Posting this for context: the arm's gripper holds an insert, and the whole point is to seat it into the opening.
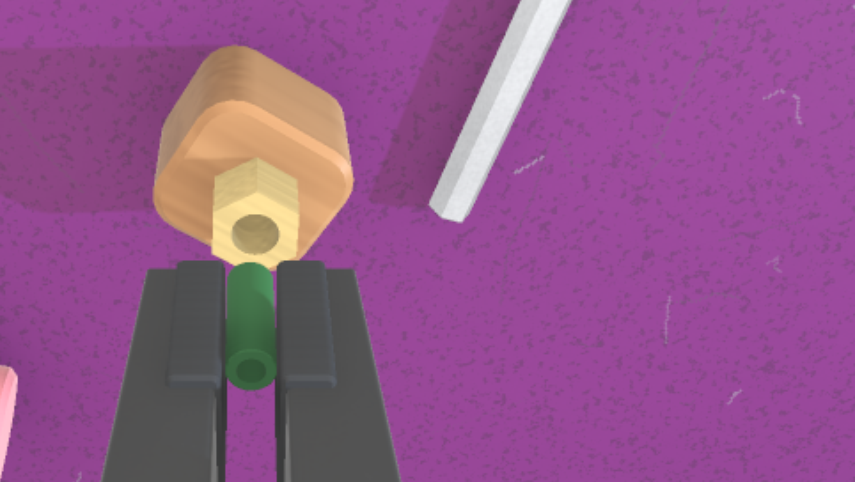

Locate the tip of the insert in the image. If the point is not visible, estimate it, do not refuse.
(249, 281)
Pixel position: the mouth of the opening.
(255, 234)
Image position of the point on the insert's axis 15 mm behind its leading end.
(250, 341)
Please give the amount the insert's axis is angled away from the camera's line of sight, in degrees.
33°
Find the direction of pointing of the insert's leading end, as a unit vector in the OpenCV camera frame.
[-0.01, -0.56, 0.83]
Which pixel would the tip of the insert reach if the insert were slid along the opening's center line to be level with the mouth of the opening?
(250, 242)
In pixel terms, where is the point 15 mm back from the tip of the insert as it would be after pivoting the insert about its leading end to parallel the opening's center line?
(249, 345)
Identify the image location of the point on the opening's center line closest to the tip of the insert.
(255, 273)
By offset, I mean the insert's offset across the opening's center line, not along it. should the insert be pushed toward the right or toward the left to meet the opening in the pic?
toward the right
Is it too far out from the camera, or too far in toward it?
Too far out from the camera, 1.4 mm.
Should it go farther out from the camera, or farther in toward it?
Farther in toward the camera, 1.4 mm.
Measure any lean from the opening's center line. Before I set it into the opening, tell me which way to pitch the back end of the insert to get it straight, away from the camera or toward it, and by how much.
Away from the camera by 2°
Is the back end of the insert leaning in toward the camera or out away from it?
toward
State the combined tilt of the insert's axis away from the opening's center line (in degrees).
2°
